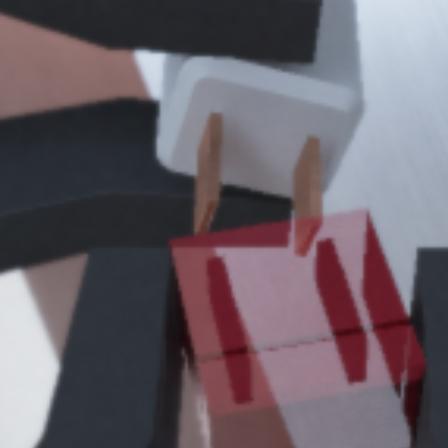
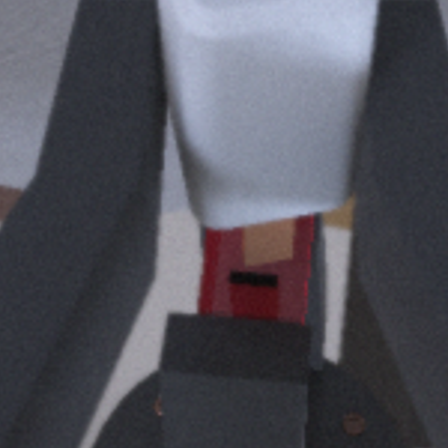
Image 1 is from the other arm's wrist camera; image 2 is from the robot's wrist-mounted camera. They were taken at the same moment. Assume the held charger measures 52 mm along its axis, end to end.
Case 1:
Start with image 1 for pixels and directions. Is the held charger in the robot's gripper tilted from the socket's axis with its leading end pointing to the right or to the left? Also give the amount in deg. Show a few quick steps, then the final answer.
Leading end at (258, 229)
30 mm back along its center line: (259, 70)
If it were straight, that would be at (212, 74)
The difference has a component of 45.9 px to the right
At about 7.45 px/mm, that's 45.9 / 7.45 = 6.2 mm
Its rear end leans asin(6.2 / 30) = 12° that way, so its leading end points to the left
Answer: left, 12°
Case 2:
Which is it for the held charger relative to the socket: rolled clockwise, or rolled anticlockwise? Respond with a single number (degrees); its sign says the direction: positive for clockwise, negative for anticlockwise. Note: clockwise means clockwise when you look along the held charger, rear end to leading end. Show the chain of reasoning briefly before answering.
Across its leading end, its midline runs from (200, 217) to (314, 242)
Matched to the socket, that would run from (198, 230) to (317, 229)
So it's rolled about 18° anticlockwise
Answer: -18
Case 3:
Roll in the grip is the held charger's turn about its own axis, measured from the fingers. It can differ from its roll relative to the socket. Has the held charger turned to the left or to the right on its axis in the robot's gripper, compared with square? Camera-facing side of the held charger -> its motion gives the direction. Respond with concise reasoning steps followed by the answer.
Across its leading end, its midline runs from (200, 217) to (314, 242)
Square in the fingers, that would run from (198, 226) to (317, 233)
So it's rolled about 12° to the right
Answer: right
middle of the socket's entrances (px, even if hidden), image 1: (270, 268)
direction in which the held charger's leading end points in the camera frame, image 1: [0.01, 0.78, -0.62]
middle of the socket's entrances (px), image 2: (258, 235)
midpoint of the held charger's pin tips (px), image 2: (257, 219)
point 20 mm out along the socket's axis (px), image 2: (255, 178)
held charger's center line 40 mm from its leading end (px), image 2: (258, 14)
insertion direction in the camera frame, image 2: [0.01, 0.47, 0.88]
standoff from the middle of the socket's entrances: 6.5 mm
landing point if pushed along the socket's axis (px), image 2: (258, 236)
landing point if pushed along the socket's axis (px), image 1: (269, 268)
